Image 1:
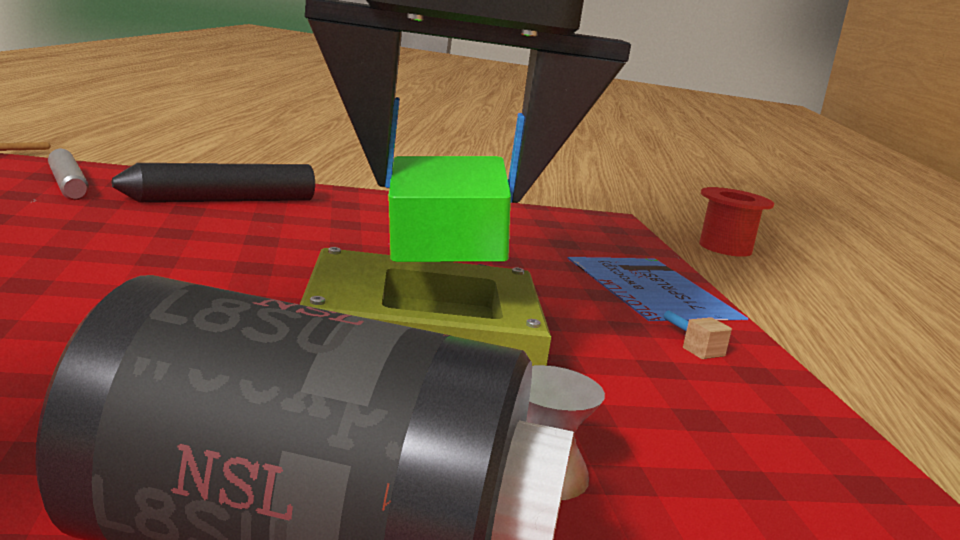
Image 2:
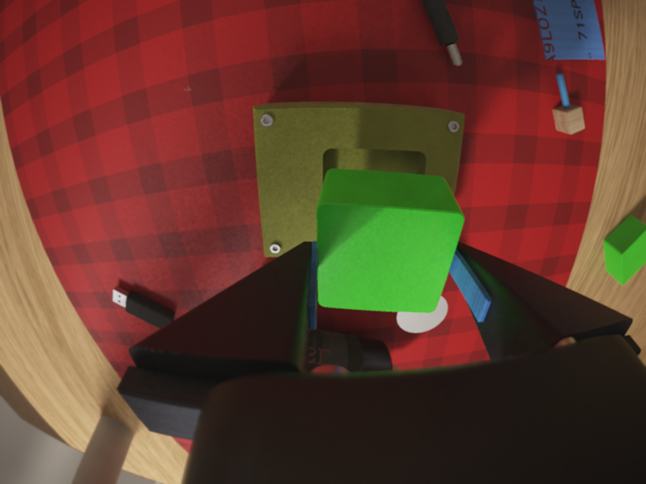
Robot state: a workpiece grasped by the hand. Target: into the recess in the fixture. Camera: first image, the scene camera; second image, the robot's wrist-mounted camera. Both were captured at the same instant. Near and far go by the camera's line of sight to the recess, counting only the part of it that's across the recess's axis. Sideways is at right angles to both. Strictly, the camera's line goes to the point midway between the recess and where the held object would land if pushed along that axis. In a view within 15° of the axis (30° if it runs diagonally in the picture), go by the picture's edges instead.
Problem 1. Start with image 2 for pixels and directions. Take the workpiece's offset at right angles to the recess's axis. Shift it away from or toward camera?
Toward

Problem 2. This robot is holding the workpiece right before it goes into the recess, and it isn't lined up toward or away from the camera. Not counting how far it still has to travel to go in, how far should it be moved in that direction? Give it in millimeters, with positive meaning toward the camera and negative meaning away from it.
+1.0 mm

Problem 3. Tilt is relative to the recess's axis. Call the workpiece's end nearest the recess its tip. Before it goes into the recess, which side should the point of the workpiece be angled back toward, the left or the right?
It should be angled back toward the left.

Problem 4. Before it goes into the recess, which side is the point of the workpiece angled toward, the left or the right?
It's angled toward the right.

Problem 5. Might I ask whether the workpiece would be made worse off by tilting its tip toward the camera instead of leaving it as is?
Yes
